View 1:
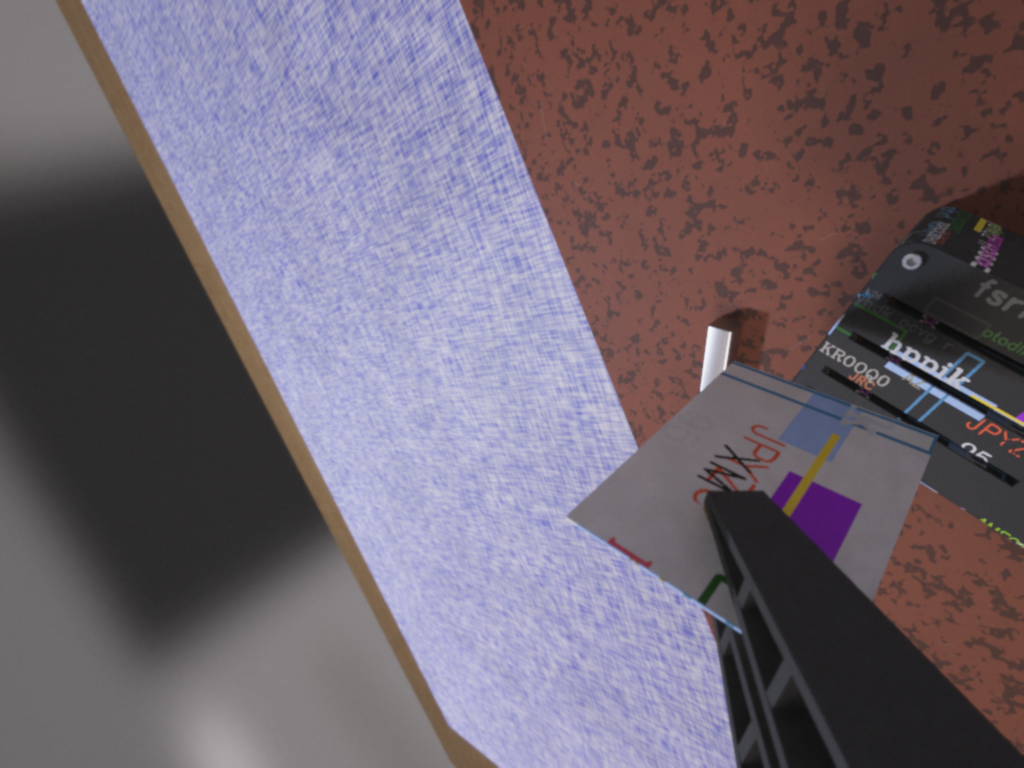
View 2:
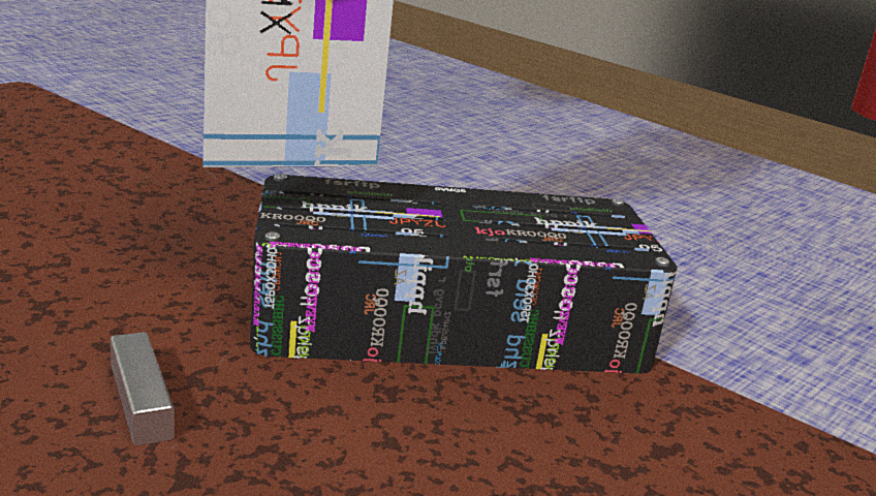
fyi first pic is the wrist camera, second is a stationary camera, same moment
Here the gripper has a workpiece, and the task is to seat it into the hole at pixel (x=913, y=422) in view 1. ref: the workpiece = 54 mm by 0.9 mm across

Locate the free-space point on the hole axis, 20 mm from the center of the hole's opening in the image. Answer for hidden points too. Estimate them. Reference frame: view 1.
(896, 457)
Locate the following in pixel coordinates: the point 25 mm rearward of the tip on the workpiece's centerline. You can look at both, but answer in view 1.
(795, 437)
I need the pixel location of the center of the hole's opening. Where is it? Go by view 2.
(363, 230)
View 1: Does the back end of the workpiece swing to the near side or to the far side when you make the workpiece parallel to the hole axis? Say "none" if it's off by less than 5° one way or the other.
none
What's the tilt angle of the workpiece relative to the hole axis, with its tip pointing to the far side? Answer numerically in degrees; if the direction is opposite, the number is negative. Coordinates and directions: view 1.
+1
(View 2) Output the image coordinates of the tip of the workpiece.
(292, 166)
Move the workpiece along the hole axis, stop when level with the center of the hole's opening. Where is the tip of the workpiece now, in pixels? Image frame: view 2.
(289, 220)
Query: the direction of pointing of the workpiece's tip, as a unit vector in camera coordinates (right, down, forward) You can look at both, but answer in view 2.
[-0.12, 0.91, 0.39]
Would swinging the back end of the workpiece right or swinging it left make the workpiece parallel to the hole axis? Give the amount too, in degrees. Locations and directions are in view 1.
0°
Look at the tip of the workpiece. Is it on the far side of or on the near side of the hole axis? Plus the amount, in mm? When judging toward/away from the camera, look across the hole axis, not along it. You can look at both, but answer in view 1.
7.5 mm to the near side
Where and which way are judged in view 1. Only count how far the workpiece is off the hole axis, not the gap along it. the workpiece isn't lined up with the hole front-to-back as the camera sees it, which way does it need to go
back, away from the camera
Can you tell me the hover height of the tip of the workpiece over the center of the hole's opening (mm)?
18.1
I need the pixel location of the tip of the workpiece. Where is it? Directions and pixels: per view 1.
(825, 395)
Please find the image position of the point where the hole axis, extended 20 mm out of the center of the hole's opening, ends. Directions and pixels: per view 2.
(368, 170)
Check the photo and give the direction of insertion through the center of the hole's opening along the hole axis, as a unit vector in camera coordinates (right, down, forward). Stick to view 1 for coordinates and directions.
[0.68, -0.43, 0.59]
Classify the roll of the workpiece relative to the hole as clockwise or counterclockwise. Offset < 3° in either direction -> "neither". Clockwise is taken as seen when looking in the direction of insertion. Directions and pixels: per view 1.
Counterclockwise
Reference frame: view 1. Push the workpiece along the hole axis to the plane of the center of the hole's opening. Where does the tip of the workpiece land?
(845, 369)
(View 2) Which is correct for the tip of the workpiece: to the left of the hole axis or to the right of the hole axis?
Left
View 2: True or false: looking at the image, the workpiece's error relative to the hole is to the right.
False
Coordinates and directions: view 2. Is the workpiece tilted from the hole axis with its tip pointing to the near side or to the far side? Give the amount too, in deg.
1° to the near side
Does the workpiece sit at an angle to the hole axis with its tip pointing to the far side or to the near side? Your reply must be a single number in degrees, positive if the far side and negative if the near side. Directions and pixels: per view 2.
-1
